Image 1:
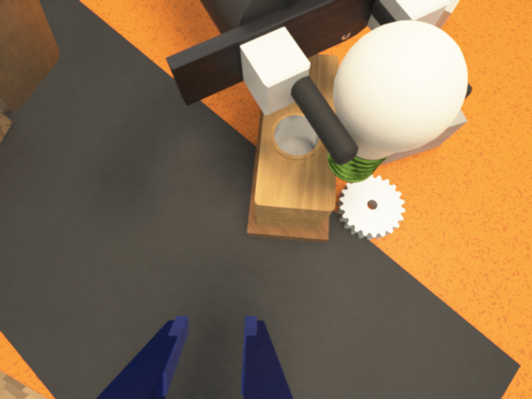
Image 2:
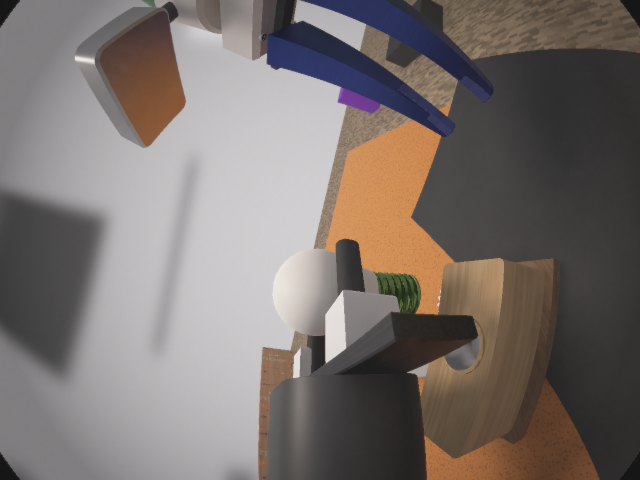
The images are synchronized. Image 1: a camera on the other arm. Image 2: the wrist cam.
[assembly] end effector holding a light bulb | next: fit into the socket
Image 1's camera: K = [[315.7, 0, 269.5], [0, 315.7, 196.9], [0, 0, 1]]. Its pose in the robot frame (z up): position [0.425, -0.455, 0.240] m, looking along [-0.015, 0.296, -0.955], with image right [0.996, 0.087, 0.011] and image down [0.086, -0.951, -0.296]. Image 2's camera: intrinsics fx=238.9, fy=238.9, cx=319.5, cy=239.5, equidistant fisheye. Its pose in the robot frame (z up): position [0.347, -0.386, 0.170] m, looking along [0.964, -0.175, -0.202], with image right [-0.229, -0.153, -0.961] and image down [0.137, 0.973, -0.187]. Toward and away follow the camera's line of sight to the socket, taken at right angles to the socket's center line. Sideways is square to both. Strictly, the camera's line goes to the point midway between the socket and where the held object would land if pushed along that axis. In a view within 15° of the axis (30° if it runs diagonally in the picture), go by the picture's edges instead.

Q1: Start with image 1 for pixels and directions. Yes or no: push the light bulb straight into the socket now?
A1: No. Tilt the light bulb's tail end 5.0° toward the viewer, pivoting on its leading end. Shift the light bulb 33.2 mm to the left and 15.0 mm away from the viewer. Then push it straight in.
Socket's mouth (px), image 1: (296, 134)
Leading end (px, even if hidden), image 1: (350, 161)
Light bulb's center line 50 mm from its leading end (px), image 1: (390, 98)
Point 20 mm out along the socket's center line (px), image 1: (300, 116)
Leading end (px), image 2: (409, 295)
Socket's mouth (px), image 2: (460, 345)
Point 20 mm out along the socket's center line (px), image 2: (432, 347)
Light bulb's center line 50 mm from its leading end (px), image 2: (324, 292)
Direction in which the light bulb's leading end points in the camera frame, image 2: [0.98, 0.10, 0.17]
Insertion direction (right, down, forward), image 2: [0.96, 0.19, 0.20]
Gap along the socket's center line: 19.7 mm
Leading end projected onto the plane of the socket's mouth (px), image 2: (434, 298)
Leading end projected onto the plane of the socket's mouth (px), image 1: (341, 175)
